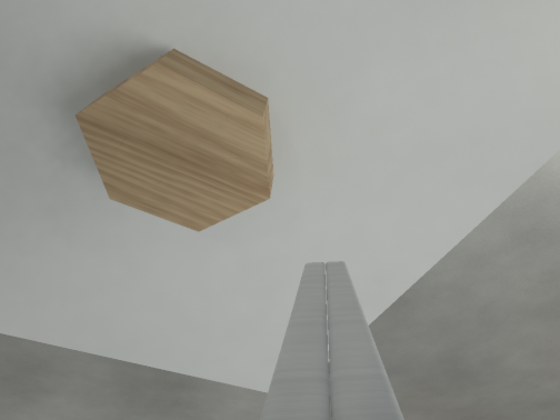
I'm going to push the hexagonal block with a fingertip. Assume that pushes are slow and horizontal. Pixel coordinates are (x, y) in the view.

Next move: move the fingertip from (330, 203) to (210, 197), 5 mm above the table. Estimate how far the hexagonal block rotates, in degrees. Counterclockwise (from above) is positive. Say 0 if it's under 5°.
-21

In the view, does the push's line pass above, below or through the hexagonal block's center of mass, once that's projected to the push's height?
Below it

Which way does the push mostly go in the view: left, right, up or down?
left
